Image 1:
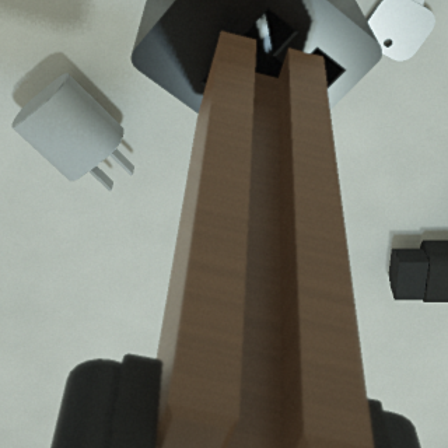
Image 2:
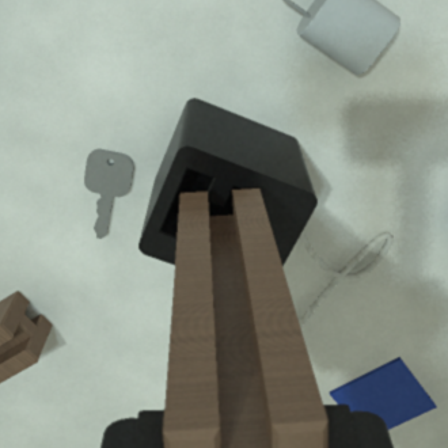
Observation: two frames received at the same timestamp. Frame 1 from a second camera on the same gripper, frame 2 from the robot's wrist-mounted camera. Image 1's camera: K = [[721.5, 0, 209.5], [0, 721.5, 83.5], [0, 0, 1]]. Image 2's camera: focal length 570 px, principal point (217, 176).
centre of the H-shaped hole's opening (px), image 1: (272, 76)
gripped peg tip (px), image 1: (258, 86)
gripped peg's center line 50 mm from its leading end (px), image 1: (254, 184)
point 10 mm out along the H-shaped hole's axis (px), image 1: (275, 89)
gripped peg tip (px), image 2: (221, 225)
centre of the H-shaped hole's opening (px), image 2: (209, 214)
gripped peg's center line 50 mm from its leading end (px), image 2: (228, 288)
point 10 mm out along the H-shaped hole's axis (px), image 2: (208, 225)
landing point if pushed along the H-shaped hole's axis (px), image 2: (221, 213)
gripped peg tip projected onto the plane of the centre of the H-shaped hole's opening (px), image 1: (256, 72)
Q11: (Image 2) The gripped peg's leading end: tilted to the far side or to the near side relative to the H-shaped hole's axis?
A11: far side
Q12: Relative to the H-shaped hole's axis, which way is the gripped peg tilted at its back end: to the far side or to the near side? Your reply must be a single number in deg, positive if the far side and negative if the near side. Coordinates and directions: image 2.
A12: -6
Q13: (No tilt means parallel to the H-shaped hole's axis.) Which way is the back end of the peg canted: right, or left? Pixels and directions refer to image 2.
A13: It's canted right.
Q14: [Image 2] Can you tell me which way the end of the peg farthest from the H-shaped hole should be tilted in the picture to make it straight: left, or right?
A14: Left
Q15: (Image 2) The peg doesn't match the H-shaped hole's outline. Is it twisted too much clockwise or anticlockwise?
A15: anticlockwise
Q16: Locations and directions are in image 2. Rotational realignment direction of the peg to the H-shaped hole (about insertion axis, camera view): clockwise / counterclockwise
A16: clockwise
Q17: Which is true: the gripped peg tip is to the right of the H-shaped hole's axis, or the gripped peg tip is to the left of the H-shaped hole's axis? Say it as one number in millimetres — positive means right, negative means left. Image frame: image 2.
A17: 5.5
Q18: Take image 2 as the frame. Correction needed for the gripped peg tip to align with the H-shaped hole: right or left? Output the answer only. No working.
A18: left
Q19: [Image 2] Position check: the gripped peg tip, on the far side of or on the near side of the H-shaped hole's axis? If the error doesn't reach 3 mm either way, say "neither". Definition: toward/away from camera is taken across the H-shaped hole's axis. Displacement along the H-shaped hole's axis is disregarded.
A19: neither
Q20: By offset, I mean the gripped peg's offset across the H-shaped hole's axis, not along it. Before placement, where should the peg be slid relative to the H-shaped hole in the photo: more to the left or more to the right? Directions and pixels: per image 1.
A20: It should be slid more to the right.
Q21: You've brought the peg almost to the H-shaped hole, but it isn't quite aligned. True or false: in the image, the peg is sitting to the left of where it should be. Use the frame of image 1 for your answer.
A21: True
